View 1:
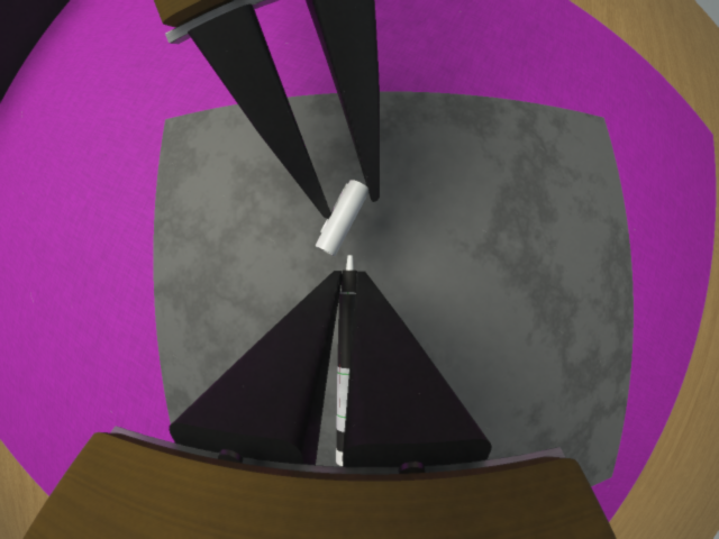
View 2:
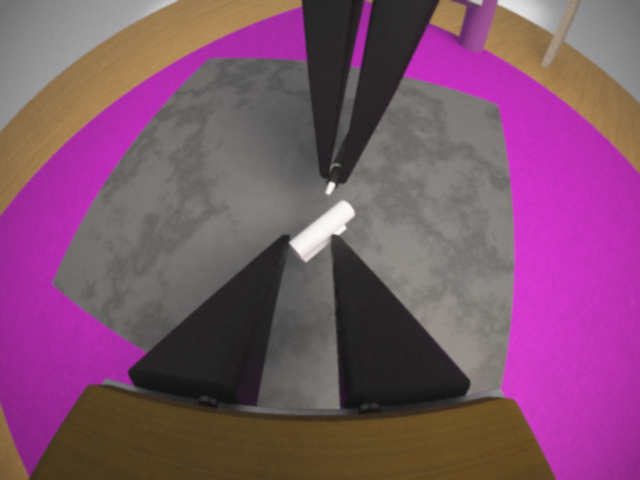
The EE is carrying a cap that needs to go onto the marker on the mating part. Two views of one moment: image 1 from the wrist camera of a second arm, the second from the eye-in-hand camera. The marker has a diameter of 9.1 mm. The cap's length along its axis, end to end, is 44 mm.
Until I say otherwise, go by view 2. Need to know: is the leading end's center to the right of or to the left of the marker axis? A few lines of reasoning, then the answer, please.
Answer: Leading end at (347, 208), marker at (327, 194)
Gap along the axis ≈ 2.9 mm
Pushed straight on, it lands at (348, 204)
Its miss has a component of 23.9 px to the right
Scale that way ≈ 1.57 px/mm
Offset = 23.9 / 1.57 = 15.2 mm
Answer: right

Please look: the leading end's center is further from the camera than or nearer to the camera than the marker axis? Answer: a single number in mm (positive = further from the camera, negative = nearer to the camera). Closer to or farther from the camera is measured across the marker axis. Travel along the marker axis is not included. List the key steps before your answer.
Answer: View 2: leading end at (347, 208), marker at (327, 194)
View 1: leading end at (325, 251), marker at (350, 255)
Let g be the gap along the axis, d the offset away from view 2's camera, and s the offset to the right in view 2
s ≈ 15.2 mm
In view 2 it looks 3.0 mm out along the axis: 0.87 g + 0.49 d - 0.02 s = 3.0
In view 1 it looks 2.2 mm out along the axis: 0.99 g - 0.12 d - 0.03 s = 2.2
Solving: g = 2.9 mm, d = 1.6 mm
Answer: 1.6

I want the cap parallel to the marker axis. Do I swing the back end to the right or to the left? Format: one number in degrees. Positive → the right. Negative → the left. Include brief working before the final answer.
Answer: Leading end at (347, 208)
30 mm back along its center line: (312, 237)
If it were straight, that would be at (330, 249)
The difference has a component of 21.7 px to the left
At about 1.67 px/mm, that's 21.7 / 1.67 = 13.0 mm
Its back end leans asin(13.0 / 30) = 26° that way, so its leading end points to the right
Answer: 26

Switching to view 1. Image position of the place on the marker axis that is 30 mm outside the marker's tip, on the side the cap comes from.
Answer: (351, 203)

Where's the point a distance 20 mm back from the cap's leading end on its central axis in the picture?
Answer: (341, 220)

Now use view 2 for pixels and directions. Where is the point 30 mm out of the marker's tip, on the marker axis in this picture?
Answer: (309, 234)

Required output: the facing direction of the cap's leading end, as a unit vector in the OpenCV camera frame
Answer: [0.74, -0.62, 0.28]

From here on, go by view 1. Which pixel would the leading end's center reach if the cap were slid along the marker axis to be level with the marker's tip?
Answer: (324, 256)

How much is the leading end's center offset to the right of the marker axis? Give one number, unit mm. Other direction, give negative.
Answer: -14.3

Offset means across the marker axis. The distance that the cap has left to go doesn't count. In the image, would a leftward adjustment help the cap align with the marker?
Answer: No

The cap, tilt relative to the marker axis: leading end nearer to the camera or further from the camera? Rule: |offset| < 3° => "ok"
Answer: further

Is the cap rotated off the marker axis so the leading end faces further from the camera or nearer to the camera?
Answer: further
